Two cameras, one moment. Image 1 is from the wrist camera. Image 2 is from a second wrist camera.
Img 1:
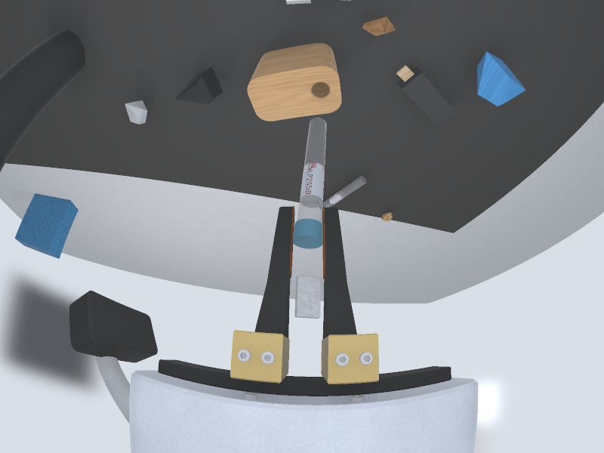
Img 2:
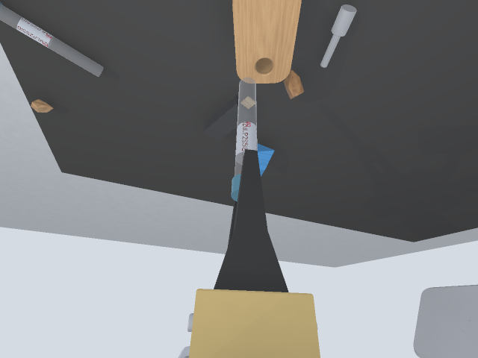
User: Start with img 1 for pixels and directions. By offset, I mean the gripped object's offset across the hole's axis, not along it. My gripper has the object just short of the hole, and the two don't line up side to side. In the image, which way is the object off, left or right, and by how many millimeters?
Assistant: Left, 2.9 mm
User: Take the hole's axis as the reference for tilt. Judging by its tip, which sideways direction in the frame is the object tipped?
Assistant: Right
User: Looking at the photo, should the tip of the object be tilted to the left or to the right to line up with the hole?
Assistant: To the left.
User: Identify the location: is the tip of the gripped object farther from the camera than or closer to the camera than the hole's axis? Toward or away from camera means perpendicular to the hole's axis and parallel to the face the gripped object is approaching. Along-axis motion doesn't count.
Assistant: farther
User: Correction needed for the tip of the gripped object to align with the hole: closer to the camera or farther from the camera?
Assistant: closer
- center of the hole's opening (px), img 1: [320, 90]
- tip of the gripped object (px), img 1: [318, 123]
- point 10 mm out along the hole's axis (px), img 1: [321, 97]
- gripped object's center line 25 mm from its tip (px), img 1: [316, 147]
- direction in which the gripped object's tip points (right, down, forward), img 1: [0.09, -0.87, 0.49]
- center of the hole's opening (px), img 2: [264, 67]
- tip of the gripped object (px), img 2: [247, 84]
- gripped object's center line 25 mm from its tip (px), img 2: [247, 108]
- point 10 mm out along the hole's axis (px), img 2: [264, 75]
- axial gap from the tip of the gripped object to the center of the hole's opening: 24.8 mm
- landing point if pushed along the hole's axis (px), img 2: [248, 62]
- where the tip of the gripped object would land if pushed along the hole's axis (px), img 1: [317, 105]
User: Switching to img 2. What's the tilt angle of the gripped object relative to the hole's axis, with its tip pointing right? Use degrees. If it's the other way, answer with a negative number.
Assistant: 0
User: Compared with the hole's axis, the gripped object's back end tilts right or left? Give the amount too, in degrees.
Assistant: 0°
